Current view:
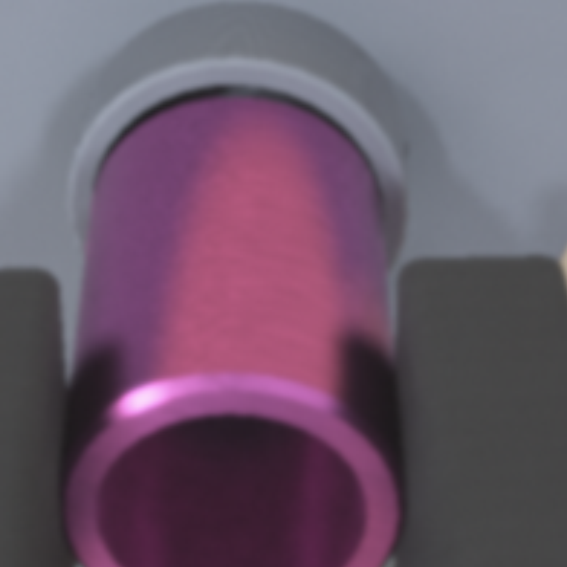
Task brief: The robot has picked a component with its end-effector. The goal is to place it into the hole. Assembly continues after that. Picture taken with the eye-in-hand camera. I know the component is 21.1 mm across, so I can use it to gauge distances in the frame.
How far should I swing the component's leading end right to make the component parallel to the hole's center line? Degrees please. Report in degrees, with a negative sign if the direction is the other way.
3
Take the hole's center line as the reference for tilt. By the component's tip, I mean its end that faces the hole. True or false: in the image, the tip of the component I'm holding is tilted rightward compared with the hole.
False
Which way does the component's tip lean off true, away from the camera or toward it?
Toward
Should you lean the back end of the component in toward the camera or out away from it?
toward
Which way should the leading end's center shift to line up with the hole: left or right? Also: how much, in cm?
0.0 cm
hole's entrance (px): (236, 213)
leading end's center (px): (235, 221)
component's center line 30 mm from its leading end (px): (231, 514)
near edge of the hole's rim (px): (252, 84)
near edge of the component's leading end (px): (250, 98)
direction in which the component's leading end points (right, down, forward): [0.02, -0.57, 0.82]
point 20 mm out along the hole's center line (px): (217, 376)
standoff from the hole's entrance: 0.1 cm
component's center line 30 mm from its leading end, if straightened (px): (204, 487)
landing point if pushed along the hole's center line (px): (236, 213)
